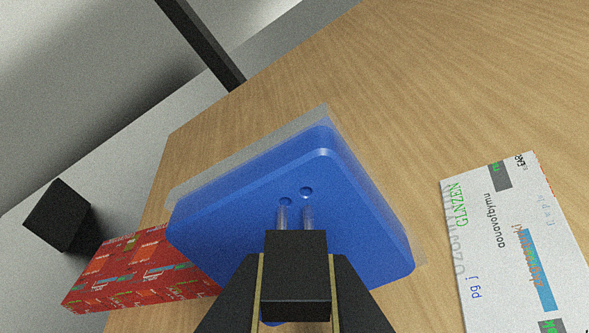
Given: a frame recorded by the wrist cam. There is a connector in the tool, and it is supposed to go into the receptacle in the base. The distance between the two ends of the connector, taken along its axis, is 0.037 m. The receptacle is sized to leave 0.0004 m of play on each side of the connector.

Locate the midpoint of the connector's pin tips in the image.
[295, 208]
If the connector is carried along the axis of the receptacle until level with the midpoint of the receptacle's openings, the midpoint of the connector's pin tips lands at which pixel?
[295, 200]
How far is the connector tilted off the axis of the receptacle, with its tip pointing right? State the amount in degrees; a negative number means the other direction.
-1
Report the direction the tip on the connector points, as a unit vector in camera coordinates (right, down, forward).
[-0.01, -0.60, 0.80]
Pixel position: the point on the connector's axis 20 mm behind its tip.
[295, 257]
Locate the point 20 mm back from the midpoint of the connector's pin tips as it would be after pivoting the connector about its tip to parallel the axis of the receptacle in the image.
[294, 256]
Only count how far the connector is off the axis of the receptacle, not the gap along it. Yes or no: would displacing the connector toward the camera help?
Yes
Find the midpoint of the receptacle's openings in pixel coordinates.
[295, 197]
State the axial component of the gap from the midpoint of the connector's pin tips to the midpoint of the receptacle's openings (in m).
0.0040
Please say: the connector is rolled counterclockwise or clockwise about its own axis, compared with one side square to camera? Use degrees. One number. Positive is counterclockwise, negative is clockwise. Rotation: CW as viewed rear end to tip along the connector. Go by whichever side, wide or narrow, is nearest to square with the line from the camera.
-1
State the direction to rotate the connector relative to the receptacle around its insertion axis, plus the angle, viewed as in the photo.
counterclockwise, 33°
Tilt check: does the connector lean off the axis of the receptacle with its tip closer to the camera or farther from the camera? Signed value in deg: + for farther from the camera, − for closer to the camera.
-1
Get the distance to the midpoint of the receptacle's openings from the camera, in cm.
13.3 cm
